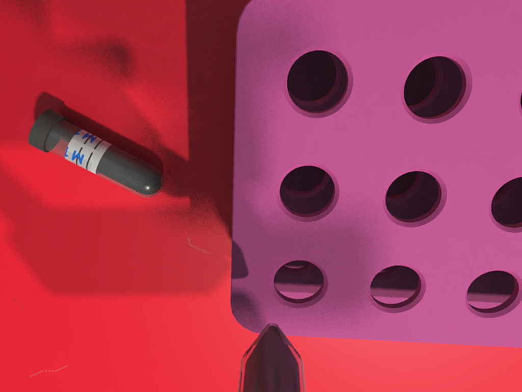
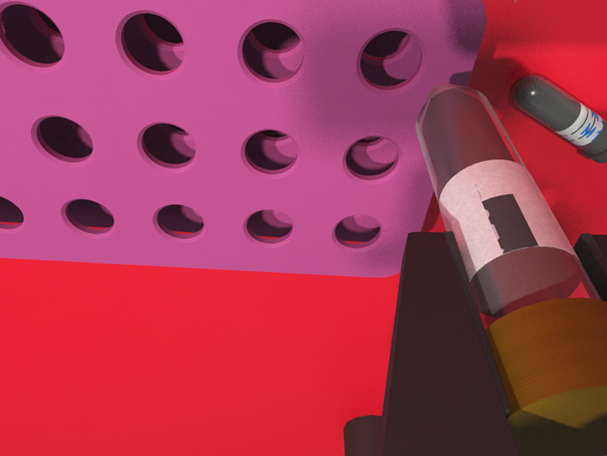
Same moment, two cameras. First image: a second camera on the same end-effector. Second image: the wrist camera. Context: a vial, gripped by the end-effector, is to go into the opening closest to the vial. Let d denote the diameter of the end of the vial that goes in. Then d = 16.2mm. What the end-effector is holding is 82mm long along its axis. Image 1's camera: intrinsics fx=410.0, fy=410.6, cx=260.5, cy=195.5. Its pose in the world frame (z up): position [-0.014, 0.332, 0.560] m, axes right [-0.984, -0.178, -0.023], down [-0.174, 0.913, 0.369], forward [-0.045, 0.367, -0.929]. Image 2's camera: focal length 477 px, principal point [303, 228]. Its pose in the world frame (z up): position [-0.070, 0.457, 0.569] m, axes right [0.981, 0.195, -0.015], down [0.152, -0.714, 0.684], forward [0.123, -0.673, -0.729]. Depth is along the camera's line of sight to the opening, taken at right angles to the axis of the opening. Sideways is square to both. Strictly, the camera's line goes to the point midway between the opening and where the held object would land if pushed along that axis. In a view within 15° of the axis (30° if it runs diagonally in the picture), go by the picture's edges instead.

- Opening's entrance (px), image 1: [299, 284]
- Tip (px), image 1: [272, 328]
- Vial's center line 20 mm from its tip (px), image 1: [271, 383]
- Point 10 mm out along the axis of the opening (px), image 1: [301, 302]
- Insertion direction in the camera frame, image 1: [0.02, -0.37, 0.93]
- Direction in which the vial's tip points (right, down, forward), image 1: [0.03, -0.37, 0.93]
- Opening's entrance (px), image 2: [391, 63]
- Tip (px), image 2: [439, 90]
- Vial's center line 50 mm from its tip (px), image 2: [502, 235]
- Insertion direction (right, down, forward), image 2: [0.01, -0.68, 0.73]
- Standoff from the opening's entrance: 19.3 mm
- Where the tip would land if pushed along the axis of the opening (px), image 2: [425, 55]
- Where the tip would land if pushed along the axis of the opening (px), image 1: [272, 289]
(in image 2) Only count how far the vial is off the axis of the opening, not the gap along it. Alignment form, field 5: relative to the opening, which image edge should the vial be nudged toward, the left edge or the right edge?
Left edge
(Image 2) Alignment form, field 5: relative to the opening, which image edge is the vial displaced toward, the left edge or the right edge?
Right edge
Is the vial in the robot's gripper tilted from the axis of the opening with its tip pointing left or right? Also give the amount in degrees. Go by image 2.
Left, 0.5°
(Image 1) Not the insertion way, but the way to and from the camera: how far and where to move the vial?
1.7 mm closer to the camera
